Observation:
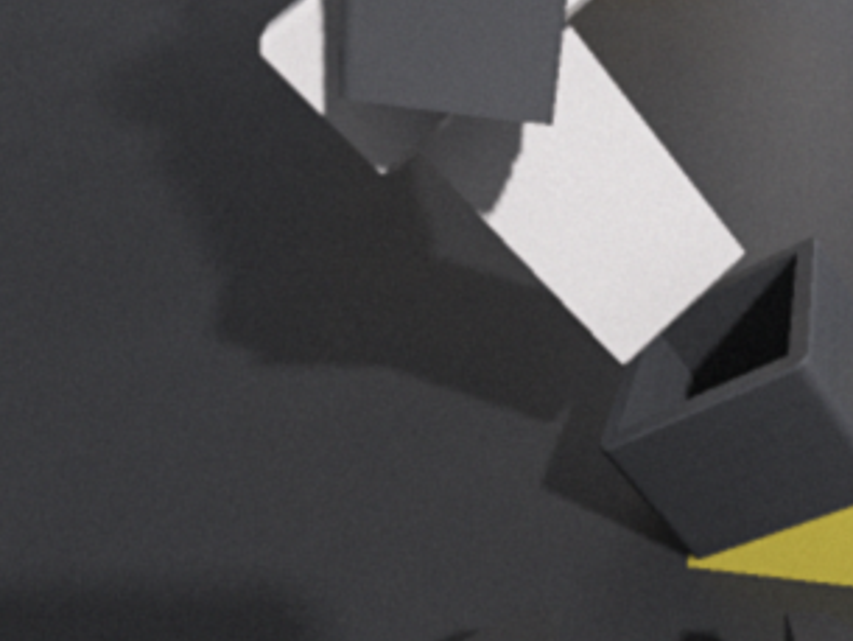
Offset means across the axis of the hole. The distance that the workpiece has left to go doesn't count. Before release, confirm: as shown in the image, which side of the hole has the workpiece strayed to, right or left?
Left
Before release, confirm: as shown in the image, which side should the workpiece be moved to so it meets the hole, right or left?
Right
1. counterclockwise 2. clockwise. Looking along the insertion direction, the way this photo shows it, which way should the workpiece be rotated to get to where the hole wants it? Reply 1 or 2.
2
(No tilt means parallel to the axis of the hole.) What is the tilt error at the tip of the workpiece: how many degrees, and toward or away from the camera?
7.0° away from the camera
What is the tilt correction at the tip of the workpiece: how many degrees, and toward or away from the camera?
7.0° toward the camera
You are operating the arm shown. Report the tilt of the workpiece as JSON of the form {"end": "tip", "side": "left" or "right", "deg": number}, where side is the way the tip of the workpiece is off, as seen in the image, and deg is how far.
{"end": "tip", "side": "right", "deg": 3.6}
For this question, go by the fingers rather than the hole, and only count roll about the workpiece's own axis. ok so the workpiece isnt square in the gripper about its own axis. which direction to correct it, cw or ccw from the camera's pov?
cw
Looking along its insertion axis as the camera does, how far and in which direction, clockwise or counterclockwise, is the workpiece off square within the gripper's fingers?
It's 8.9° counterclockwise off square in the fingers.
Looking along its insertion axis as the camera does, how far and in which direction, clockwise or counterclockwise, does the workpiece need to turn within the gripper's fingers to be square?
It needs to turn 8.9° clockwise in the fingers.
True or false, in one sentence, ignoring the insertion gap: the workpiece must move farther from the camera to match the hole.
False, it must not move farther from the camera.
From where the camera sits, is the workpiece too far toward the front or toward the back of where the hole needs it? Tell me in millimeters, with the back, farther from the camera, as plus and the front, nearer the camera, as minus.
+13 mm
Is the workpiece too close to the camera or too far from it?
Too far
